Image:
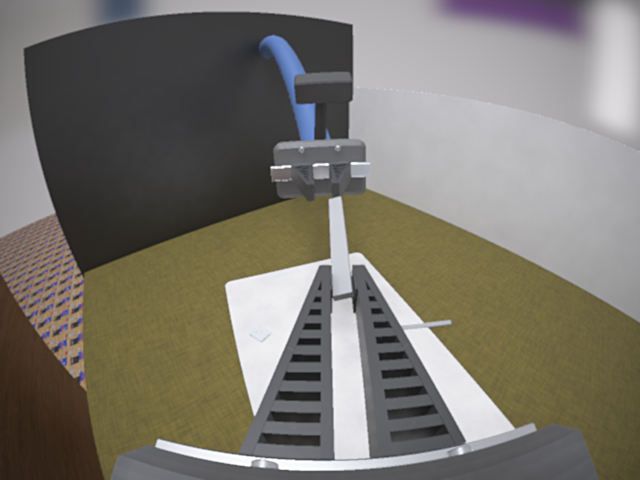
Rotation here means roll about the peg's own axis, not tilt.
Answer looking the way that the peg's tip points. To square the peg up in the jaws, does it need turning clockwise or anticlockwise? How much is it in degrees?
16.6° clockwise
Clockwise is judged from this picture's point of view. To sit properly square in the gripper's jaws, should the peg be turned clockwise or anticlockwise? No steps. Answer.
clockwise
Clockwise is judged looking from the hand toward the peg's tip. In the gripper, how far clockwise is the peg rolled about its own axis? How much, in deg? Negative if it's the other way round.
-16.6
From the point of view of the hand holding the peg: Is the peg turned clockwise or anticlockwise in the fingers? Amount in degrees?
16.6° anticlockwise
